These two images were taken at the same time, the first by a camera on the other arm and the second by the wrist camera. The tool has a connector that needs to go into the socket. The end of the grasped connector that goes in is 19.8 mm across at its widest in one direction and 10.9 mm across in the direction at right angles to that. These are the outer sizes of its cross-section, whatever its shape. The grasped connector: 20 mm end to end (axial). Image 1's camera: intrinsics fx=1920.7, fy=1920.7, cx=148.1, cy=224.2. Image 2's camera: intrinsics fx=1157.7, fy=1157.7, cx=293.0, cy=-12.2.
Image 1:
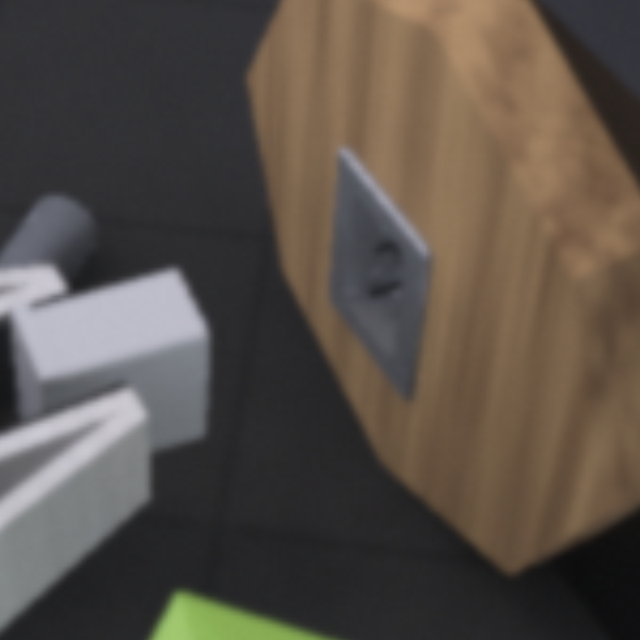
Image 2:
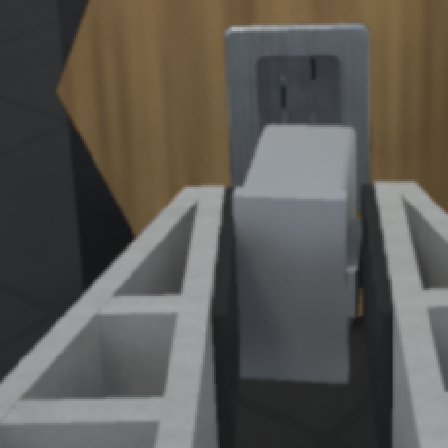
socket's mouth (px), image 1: (372, 278)
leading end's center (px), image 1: (192, 353)
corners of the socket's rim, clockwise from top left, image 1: (353, 190), (404, 254), (392, 363), (343, 300)
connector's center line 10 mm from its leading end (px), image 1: (111, 376)
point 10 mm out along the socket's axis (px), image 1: (302, 307)
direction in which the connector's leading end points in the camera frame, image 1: [0.94, -0.26, 0.23]
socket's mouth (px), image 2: (299, 123)
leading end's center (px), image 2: (311, 200)
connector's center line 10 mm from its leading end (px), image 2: (301, 242)
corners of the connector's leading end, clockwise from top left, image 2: (263, 122), (356, 125), (357, 276), (267, 272)
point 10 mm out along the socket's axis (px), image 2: (300, 155)
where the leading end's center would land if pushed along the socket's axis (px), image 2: (307, 112)
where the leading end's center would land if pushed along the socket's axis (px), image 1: (378, 275)

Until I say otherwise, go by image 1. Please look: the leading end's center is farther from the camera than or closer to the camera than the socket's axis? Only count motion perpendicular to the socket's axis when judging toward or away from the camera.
closer

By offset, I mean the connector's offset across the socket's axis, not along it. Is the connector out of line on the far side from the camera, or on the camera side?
On the camera side, 2.0 mm.

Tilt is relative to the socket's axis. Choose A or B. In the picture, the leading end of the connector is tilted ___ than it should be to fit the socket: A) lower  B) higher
A

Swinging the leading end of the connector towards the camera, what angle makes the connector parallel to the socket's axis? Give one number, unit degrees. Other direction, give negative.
-3

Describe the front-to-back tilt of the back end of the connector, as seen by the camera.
Leaning away from the camera

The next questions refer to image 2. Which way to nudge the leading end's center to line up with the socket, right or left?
left

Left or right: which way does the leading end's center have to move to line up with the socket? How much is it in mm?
1.2 mm left
